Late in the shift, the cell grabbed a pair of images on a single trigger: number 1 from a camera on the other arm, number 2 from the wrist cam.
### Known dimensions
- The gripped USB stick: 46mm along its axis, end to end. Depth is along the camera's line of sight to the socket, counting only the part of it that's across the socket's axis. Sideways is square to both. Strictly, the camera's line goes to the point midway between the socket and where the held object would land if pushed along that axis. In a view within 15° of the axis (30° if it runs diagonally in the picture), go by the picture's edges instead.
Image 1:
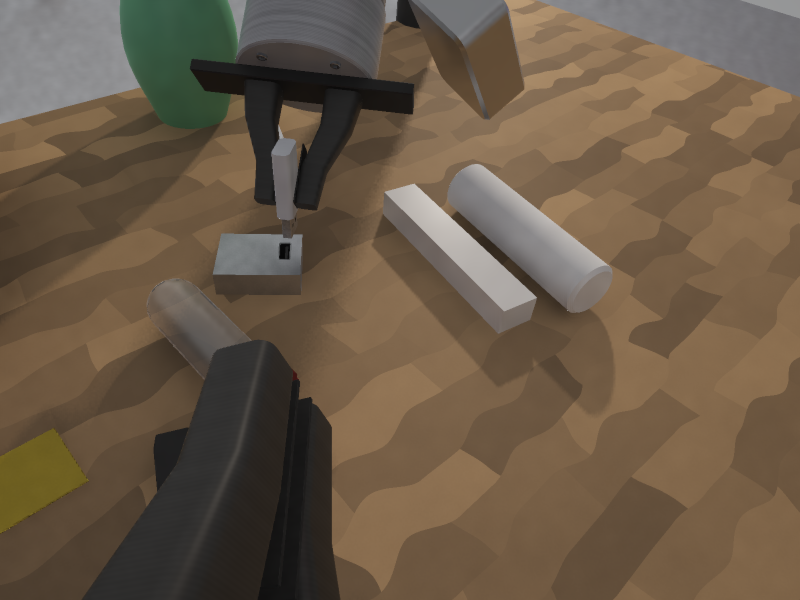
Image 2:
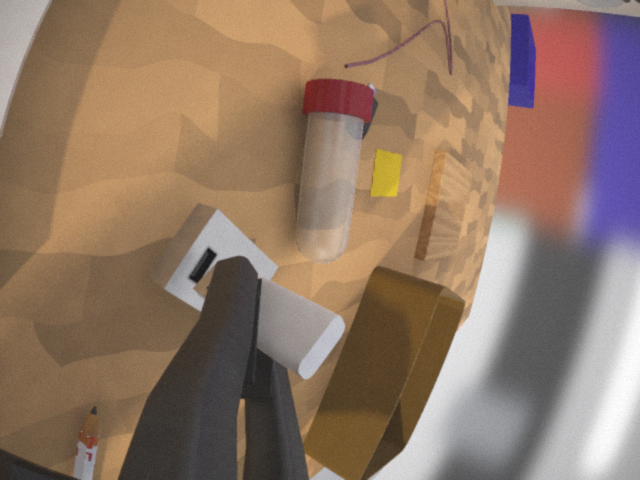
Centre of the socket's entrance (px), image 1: (284, 251)
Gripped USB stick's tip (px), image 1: (290, 231)
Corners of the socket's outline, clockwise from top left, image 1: (280, 243), (290, 243), (289, 259), (278, 259)
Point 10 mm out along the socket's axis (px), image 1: (283, 235)
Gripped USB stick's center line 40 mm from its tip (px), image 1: (284, 159)
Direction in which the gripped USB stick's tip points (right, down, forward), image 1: [-0.06, 0.75, 0.66]
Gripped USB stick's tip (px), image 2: (208, 278)
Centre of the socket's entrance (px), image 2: (202, 265)
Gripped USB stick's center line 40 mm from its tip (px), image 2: (303, 336)
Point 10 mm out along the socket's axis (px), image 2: (219, 275)
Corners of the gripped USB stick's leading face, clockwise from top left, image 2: (218, 260), (224, 268), (200, 296), (192, 288)
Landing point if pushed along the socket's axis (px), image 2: (192, 268)
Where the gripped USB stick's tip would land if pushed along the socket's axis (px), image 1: (291, 247)
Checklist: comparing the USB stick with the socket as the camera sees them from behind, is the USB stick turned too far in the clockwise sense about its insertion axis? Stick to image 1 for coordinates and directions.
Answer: Yes
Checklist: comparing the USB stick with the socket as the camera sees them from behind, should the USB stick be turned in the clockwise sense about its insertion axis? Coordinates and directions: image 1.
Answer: No
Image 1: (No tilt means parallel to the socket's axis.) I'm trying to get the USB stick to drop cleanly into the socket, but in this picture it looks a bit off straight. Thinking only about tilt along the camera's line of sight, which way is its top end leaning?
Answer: Away from the camera
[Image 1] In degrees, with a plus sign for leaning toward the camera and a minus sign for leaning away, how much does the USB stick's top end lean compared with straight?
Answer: -2°
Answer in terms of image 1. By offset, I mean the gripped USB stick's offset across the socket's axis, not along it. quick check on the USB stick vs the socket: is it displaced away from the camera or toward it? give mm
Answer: away from the camera, 3 mm
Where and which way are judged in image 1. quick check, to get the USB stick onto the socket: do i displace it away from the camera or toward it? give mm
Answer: toward the camera, 3 mm
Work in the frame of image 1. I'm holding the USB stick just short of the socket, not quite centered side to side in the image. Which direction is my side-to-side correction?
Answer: Leftward.
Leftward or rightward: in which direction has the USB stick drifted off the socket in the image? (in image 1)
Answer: Rightward
